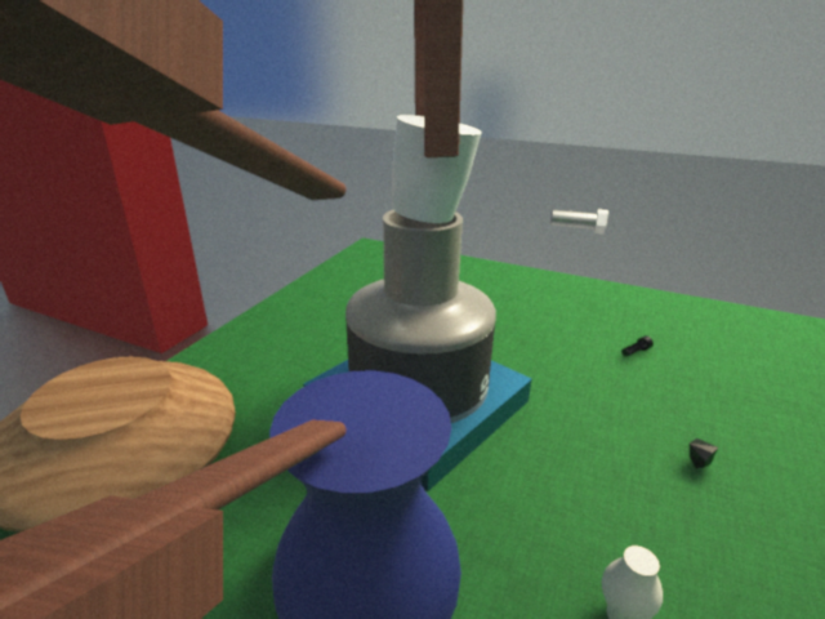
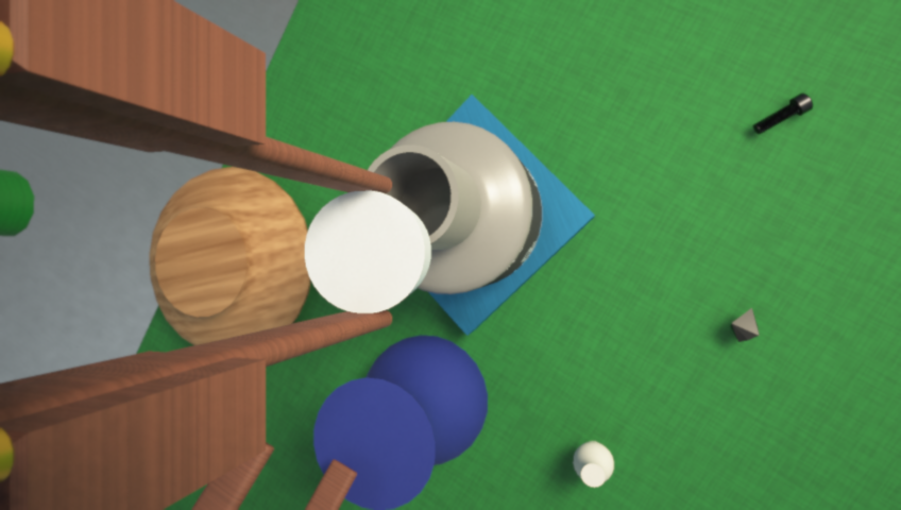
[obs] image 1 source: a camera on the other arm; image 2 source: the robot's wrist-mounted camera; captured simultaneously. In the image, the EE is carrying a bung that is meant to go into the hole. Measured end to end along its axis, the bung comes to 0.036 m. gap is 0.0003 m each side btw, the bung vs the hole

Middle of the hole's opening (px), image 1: (422, 217)
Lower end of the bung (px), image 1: (422, 212)
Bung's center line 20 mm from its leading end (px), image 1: (431, 165)
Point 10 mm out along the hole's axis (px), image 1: (423, 196)
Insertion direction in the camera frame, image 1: [-0.01, 0.88, 0.47]
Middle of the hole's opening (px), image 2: (407, 197)
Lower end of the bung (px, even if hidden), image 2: (393, 251)
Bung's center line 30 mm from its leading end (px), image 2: (369, 251)
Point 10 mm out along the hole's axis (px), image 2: (397, 194)
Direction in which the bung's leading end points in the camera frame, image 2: [0.11, 0.00, 0.99]
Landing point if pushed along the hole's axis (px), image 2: (402, 251)
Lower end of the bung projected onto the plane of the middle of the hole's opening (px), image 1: (422, 231)

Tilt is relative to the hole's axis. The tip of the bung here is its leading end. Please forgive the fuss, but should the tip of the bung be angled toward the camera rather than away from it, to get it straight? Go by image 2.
Yes

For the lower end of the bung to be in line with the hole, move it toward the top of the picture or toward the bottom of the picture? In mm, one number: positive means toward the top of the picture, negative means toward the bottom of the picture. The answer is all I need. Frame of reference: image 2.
19

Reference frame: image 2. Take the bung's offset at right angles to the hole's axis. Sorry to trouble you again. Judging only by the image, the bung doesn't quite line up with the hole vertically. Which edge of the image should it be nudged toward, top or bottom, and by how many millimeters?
Top, 19 mm
